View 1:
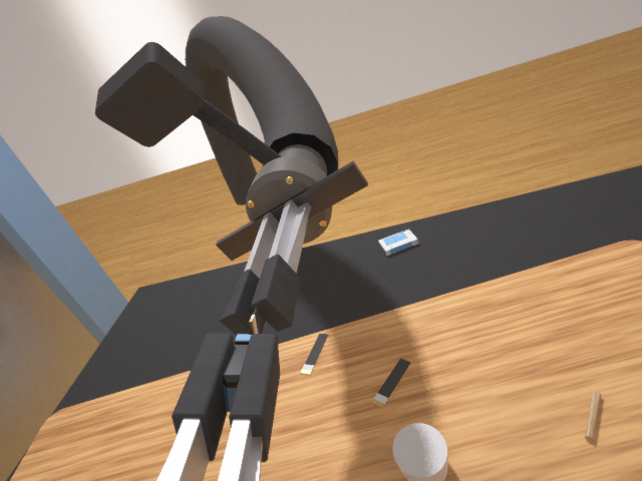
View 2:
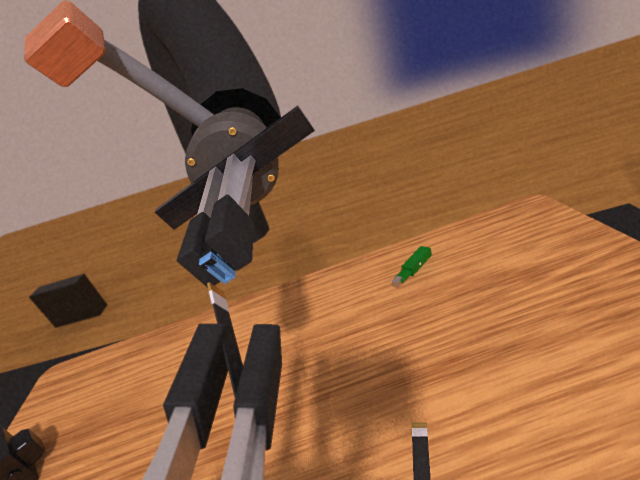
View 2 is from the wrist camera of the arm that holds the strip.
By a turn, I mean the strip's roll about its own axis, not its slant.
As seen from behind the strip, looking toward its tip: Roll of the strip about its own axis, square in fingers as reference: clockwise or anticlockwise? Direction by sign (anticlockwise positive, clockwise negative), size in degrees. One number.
22.3

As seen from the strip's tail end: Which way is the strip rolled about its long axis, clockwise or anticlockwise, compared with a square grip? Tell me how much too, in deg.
Anticlockwise, 22.3 degrees

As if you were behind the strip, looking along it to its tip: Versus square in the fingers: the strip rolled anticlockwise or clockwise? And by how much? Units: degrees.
Anticlockwise, 22.3 degrees

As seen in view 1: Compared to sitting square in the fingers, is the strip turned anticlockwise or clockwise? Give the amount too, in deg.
Clockwise, 22.3 degrees
